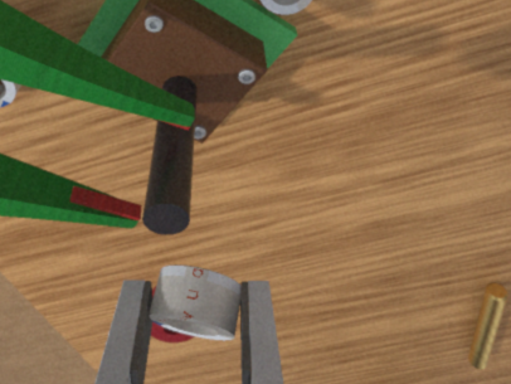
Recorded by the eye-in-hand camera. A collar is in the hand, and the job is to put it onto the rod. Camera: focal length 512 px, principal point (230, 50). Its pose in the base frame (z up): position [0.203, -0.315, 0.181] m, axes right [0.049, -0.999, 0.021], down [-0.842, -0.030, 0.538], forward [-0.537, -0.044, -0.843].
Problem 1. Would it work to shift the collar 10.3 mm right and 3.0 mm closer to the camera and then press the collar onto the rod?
Not yet. That move goes the wrong way. Tilt the collar's back end 11° right and 20° closer to the camera, pivoting on its leading end. Move the collar 10.3 mm left and 3.0 mm closer to the camera. Then slide it straight on.
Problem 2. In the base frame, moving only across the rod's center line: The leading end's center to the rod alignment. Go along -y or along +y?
+y
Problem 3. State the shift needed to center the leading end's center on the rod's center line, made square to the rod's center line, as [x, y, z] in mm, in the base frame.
[3.4, 10.2, 0.0]
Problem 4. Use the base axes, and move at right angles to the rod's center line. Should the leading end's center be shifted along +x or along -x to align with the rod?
+x
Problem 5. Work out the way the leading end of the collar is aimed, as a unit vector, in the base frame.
[0.33, -0.20, -0.92]
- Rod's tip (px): (166, 219)
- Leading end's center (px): (201, 279)
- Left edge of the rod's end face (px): (142, 218)
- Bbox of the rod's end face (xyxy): [142, 203, 189, 235]
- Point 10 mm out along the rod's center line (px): (162, 251)
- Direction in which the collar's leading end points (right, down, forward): [0.20, -0.77, 0.61]
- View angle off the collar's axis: 76°
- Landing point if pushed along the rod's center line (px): (203, 228)
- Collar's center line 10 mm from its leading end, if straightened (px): (200, 318)
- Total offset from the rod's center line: 10.8 mm
